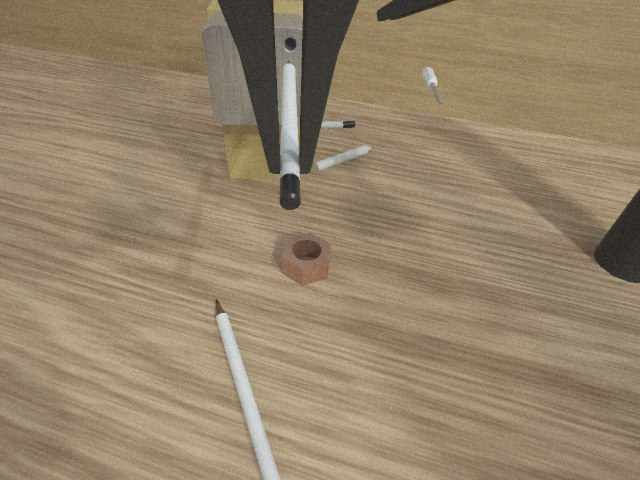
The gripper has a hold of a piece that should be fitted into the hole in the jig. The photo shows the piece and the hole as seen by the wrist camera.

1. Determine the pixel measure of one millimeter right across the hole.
1.6

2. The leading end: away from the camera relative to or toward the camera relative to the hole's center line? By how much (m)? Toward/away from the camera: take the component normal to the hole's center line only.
Away, 0.0025 m

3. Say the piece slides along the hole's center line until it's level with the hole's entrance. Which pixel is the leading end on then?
(288, 48)

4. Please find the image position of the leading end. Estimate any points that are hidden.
(288, 61)

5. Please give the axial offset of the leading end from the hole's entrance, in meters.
0.0233 m

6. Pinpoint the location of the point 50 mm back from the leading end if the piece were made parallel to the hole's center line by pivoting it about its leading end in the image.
(289, 94)

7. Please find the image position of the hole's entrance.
(290, 44)

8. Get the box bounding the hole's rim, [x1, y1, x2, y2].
[284, 38, 296, 51]

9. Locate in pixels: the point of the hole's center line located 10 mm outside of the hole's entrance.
(290, 49)

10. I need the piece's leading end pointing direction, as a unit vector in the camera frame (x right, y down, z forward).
[-0.06, -0.68, 0.73]

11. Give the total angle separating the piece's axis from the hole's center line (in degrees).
0°
